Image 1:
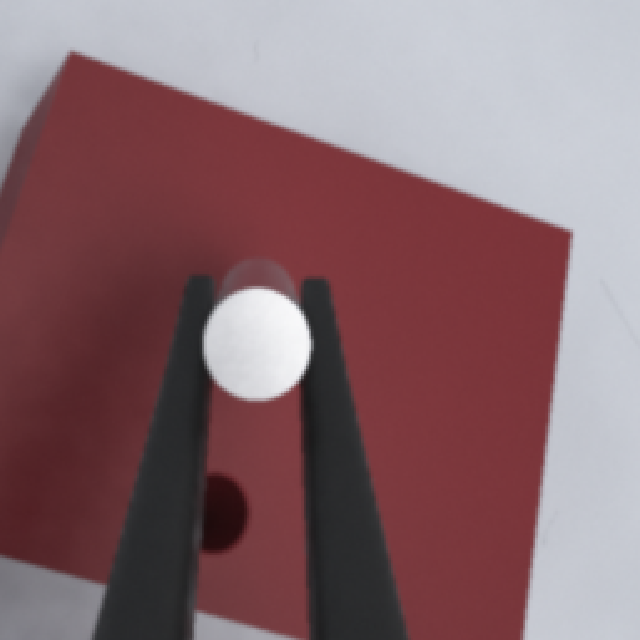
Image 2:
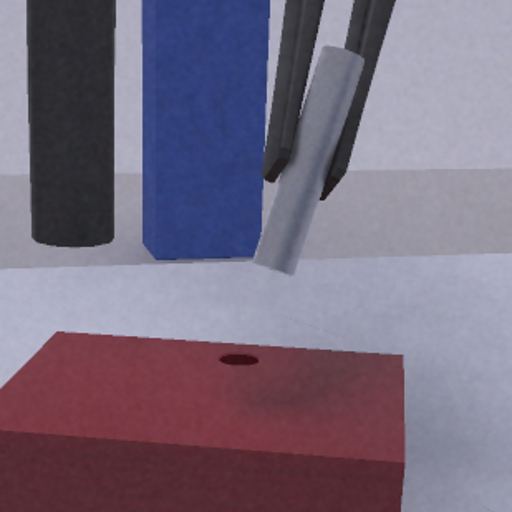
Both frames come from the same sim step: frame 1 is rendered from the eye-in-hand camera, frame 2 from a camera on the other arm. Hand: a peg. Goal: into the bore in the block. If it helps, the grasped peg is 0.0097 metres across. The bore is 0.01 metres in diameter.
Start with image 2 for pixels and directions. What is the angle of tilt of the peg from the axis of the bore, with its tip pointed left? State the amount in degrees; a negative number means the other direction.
16.1

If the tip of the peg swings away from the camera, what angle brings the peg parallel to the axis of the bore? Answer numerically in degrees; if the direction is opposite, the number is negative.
15.8

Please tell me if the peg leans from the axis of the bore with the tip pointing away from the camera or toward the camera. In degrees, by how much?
Toward, 15.8°

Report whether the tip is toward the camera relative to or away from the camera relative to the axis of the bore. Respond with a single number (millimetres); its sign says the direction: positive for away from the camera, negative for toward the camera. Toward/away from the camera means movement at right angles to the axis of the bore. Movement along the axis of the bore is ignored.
-25
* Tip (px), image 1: [257, 296]
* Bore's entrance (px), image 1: [214, 512]
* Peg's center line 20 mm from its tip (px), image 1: [257, 312]
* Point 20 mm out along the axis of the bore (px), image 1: [260, 515]
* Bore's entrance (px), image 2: [239, 358]
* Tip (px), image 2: [272, 269]
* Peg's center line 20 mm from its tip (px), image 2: [301, 181]
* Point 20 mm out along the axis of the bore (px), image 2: [241, 280]
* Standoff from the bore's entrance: 29 mm
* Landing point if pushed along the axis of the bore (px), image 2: [267, 393]
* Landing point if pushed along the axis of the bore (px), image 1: [195, 322]

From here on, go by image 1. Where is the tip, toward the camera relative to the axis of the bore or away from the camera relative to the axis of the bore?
Away

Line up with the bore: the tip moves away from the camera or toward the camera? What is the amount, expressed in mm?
Toward, 1 mm
